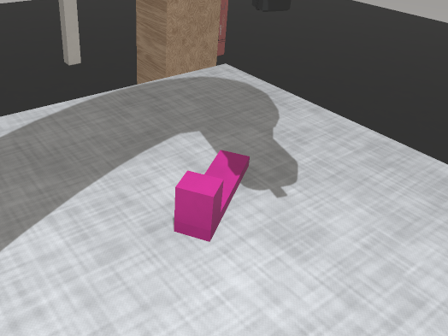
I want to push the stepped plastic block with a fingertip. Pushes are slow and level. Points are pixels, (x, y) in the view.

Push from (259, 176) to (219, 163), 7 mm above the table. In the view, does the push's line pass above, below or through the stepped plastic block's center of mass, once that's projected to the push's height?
Above it

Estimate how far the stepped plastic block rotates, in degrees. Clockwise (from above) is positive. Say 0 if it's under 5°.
-26
